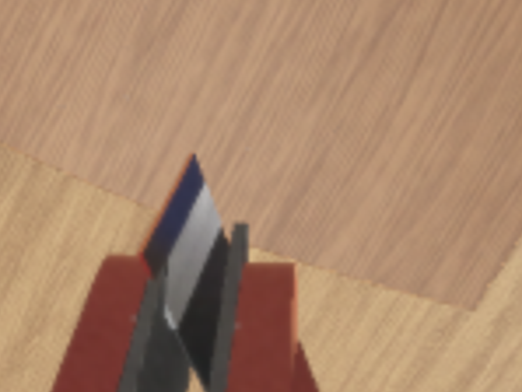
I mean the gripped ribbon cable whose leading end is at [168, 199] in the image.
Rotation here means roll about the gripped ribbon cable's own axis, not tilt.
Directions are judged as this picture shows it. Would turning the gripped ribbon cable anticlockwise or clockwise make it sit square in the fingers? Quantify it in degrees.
9° anticlockwise
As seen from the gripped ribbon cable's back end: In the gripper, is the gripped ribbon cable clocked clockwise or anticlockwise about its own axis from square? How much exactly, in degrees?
9° anticlockwise
